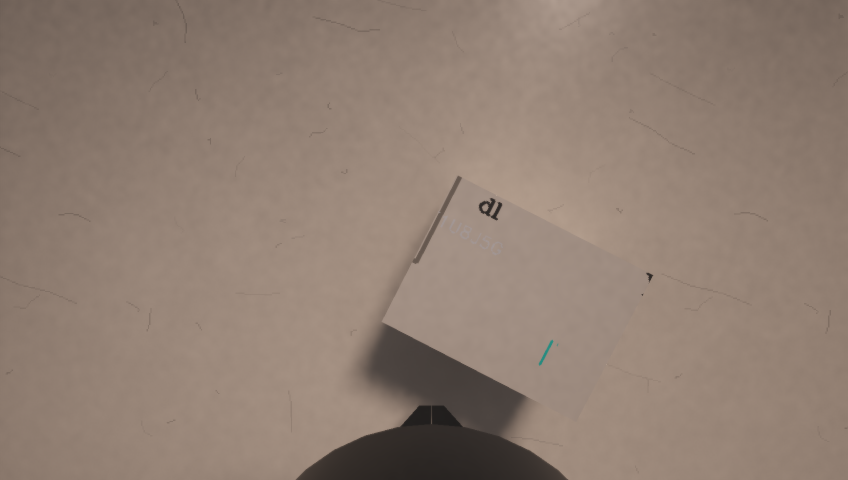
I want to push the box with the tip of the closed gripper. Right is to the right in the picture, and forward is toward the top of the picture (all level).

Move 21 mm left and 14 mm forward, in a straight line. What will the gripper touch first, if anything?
Nothing

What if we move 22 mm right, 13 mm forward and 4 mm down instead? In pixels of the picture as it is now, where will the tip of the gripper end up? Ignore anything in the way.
(489, 377)

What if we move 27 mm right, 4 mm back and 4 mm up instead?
(507, 431)

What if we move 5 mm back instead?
(431, 428)
